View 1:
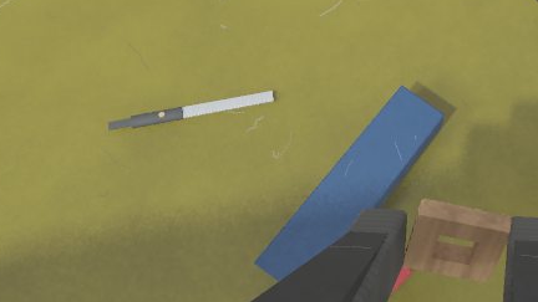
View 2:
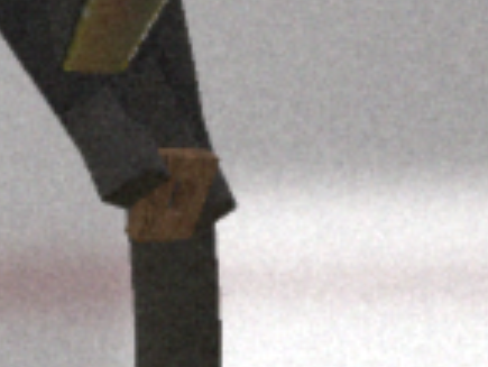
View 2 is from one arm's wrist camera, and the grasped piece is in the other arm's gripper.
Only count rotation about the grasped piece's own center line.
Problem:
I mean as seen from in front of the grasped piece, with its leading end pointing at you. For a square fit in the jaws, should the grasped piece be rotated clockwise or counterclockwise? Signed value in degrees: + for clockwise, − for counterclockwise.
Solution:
+13
